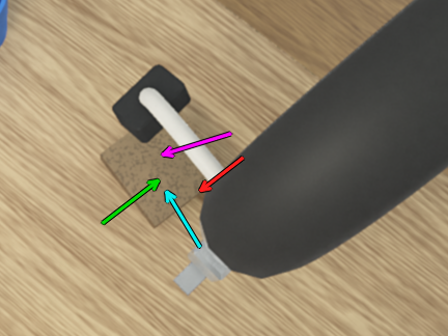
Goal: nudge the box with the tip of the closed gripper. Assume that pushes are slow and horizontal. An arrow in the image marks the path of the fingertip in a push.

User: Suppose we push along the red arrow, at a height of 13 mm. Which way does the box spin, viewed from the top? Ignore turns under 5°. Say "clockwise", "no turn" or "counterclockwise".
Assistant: clockwise
